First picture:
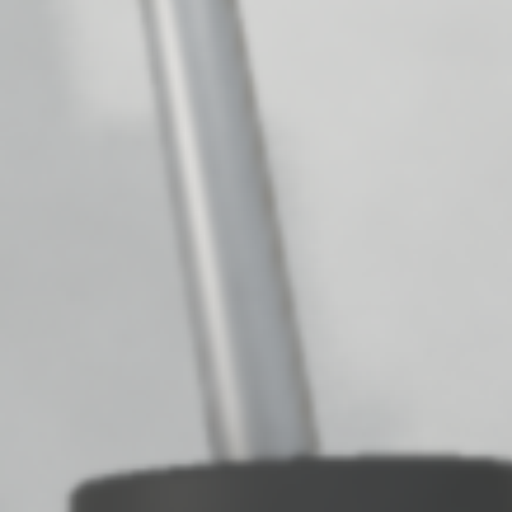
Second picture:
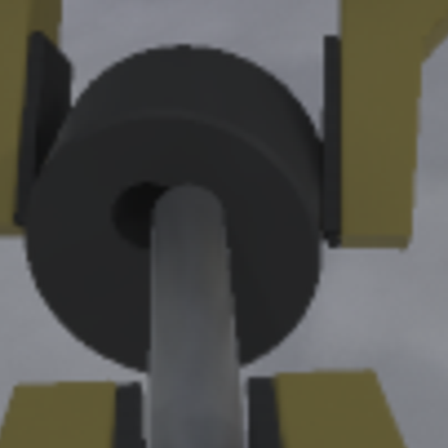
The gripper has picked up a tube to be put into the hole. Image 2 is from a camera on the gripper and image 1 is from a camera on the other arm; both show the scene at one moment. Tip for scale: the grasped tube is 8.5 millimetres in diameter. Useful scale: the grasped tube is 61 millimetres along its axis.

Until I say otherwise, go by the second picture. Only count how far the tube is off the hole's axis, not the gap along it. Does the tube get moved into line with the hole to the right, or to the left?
left

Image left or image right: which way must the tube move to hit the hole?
Image left

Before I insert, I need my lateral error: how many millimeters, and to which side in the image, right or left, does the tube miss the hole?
4.5 mm, right

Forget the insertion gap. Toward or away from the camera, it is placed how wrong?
Too much toward the camera

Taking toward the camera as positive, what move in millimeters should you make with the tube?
-1.8 mm

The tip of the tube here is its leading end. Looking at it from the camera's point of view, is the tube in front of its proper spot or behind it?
front

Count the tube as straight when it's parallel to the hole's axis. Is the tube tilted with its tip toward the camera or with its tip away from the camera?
It's tilted 5° with its tip away from the camera.

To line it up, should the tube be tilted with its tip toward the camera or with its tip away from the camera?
Tilt it 5° with its tip toward the camera.

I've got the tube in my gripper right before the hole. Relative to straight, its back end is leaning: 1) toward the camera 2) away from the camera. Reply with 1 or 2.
1

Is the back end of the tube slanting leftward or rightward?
It slants rightward.

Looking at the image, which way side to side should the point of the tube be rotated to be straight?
Right

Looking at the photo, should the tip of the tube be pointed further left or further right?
It should be pointed further right.
